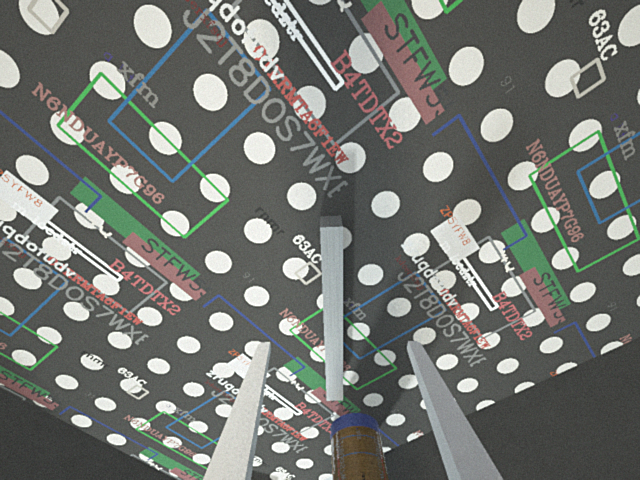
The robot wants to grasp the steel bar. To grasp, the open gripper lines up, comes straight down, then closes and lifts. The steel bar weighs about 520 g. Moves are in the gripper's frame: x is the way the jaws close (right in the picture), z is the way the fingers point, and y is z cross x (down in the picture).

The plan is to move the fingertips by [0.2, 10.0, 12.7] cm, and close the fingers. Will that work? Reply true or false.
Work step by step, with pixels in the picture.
Open fingertips: [297, 321] and [359, 321]
Their height above the table: 0.5 cm
Way in: clear.
The fingers overlap it by 1.6 cm from their tips.
Width at the pads: 1.6 cm
Once gripped, the pads press on it head-on.
Weight: about 520 g
Center of mass: [332, 319], 0.7 cm horizontally from the middle of where it's gripped
The pads can hold that.
Answer: true

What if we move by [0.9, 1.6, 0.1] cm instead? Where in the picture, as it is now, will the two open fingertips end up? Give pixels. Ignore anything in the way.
[292, 369] and [420, 368]
